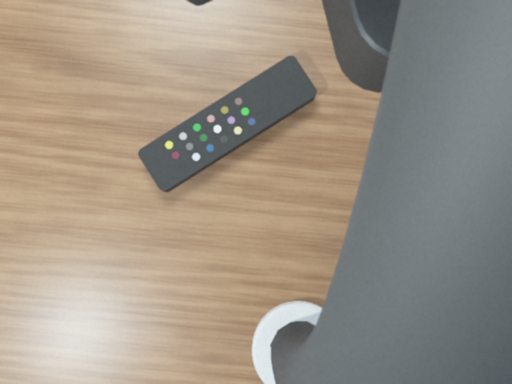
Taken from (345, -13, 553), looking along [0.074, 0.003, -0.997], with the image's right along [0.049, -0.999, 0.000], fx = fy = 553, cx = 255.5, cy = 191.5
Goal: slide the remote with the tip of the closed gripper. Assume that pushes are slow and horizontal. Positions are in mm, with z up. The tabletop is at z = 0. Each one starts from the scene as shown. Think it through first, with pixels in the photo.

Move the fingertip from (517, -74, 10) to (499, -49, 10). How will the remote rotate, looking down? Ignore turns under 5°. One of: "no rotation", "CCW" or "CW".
Center of mass: (228, 124)
Path: (325, 64) to (299, 80)
Looking along the push, its line passes 1 mm left of the center of mass.
That leaves almost no lever to turn it.
Answer: no rotation

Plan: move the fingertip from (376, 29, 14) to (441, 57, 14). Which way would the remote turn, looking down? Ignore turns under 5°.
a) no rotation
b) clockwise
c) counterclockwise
Center of mass: (228, 124)
Path: (214, 199) to (189, 132)
Looking along the push, its line passes 38 mm left of the center of mass.
Pushing on the left turns it clockwise.
Answer: b

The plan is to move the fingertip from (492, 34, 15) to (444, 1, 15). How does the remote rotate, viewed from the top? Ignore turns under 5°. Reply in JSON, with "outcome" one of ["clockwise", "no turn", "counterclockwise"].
Center of mass: (228, 124)
Path: (215, 82) to (246, 131)
Looking along the push, its line passes 11 mm left of the center of mass.
Pushing on the left turns it clockwise.
Answer: {"outcome": "clockwise"}

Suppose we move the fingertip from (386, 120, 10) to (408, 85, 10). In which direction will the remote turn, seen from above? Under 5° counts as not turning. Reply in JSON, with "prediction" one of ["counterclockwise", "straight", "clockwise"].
Center of mass: (228, 124)
Path: (123, 184) to (159, 164)
Looking along the push, its line passes 1 mm right of the center of mass.
That leaves almost no lever to turn it.
Answer: {"prediction": "straight"}

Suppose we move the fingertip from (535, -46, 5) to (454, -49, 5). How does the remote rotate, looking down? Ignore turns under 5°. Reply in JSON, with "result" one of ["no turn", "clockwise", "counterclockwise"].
Center of mass: (228, 124)
Path: (297, 46) to (296, 126)
Looking along the push, its line passes 68 mm left of the center of mass.
Pushing on the left turns it clockwise.
Answer: {"result": "clockwise"}
